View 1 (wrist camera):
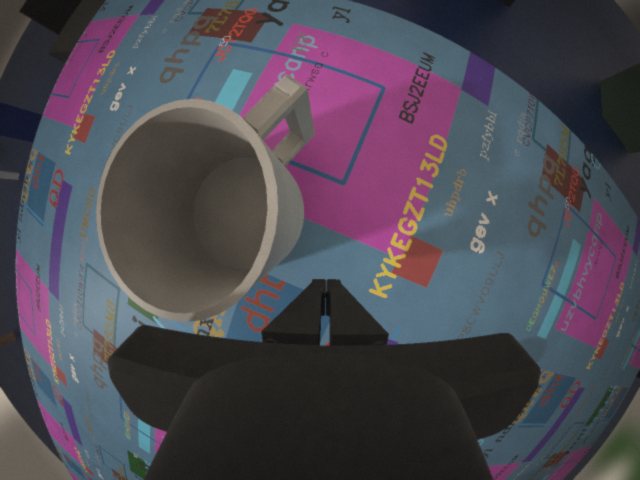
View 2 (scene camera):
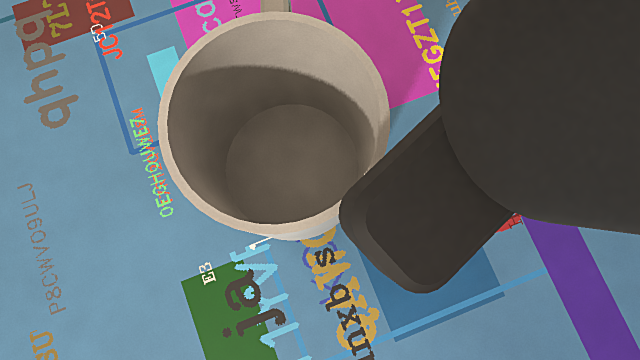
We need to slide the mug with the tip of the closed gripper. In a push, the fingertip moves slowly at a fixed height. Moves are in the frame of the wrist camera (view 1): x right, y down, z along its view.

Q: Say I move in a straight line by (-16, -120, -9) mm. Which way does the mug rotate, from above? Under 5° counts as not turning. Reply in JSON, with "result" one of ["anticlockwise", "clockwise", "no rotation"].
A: {"result": "anticlockwise"}

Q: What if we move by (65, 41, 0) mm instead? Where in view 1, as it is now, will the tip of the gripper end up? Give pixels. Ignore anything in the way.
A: (430, 350)

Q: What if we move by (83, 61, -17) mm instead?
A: (462, 386)

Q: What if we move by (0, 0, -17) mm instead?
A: (326, 297)

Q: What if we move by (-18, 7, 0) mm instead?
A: (294, 302)

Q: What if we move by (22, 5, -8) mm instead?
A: (368, 302)

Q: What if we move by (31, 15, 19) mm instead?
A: (373, 306)
